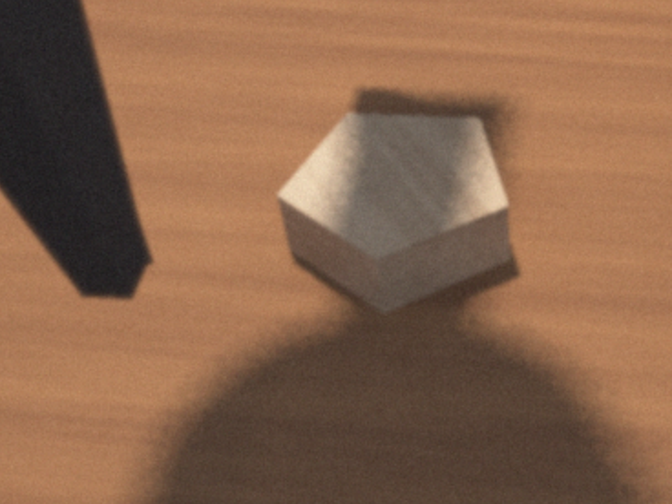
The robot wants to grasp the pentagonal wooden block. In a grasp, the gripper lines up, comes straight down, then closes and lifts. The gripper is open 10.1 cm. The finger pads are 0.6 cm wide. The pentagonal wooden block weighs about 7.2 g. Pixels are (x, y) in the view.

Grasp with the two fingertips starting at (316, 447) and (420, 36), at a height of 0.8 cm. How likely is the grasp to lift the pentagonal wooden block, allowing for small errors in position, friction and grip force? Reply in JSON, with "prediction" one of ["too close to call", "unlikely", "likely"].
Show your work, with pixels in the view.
Way in: clear.
The fingers overlap it by 0.4 cm from their tips.
Width at the pads: 3.5 cm
Once gripped, the pads press on it about 20° from head-on.
Weight: about 7.2 g
Center of mass: (400, 202), 0.3 cm horizontally from the middle of where it's gripped
The pads can hold that.
Answer: {"prediction": "likely"}
